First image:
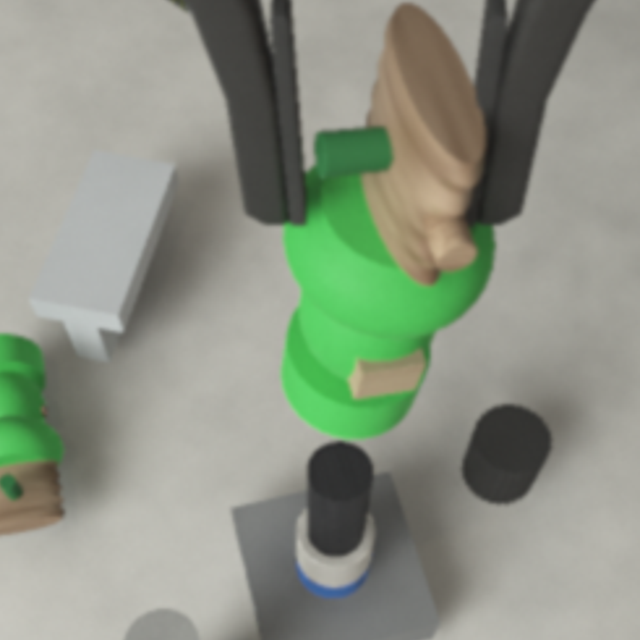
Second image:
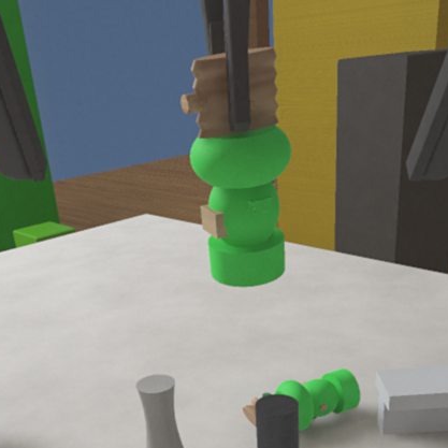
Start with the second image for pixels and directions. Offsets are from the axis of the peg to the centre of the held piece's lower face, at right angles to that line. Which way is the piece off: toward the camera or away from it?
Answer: Toward the camera, 1.7 mm.
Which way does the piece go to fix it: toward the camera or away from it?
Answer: Away from the camera, 1.7 mm.
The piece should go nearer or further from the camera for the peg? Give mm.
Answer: Further, 1.7 mm.
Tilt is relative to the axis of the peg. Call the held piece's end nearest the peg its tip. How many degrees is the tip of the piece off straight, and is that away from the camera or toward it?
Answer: 6°, away from the camera
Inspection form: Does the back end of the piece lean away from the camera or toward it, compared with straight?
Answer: The back end leans 6° toward the camera.
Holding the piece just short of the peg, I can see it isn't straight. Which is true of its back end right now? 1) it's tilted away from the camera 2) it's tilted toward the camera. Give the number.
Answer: 2
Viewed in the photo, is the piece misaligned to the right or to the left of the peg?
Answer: Left
